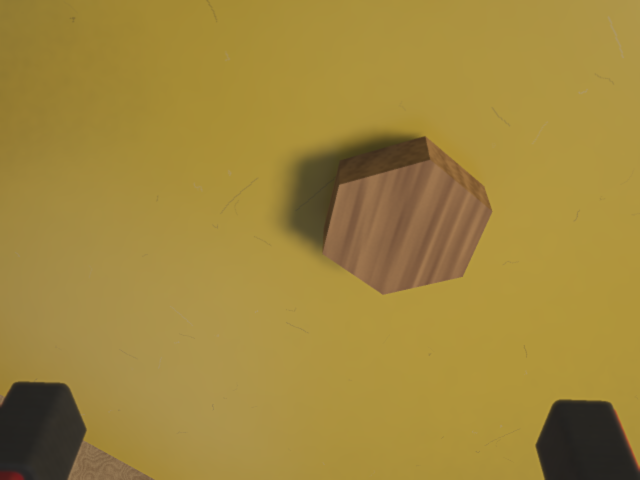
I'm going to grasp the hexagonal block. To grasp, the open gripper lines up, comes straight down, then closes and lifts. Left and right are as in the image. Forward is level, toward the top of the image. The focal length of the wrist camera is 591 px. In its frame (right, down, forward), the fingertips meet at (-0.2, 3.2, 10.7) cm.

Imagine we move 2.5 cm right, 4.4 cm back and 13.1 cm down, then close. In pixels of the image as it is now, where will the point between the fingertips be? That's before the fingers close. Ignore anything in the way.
(390, 200)

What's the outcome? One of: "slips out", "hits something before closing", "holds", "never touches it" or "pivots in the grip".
holds

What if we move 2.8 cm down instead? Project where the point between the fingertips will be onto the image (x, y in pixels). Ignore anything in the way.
(315, 305)

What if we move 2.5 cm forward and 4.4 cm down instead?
(317, 168)
